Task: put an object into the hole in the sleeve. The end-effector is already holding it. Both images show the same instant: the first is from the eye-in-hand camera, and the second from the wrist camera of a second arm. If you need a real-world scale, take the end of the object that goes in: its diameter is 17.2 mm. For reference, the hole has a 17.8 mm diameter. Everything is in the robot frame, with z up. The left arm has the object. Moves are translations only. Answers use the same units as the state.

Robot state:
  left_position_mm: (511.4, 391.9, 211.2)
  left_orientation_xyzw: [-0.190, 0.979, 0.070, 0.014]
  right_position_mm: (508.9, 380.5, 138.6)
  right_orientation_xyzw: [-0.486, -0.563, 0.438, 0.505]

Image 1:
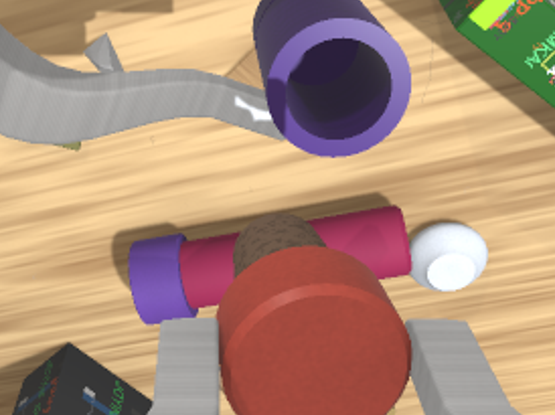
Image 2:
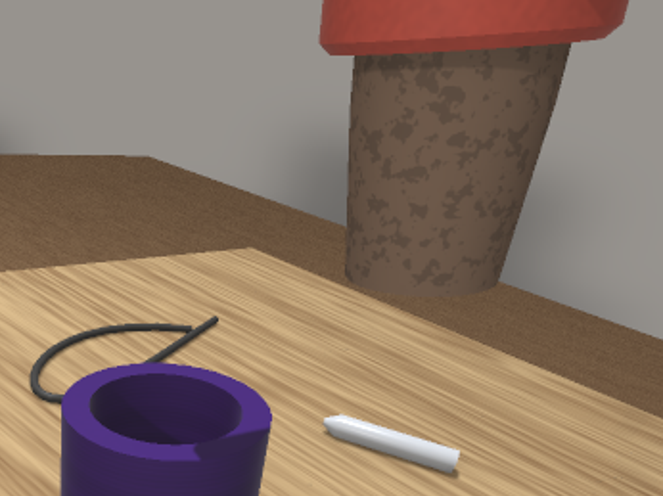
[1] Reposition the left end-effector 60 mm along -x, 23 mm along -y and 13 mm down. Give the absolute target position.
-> (451.4, 368.9, 198.2)

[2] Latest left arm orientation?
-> [-0.190, 0.979, 0.070, 0.014]
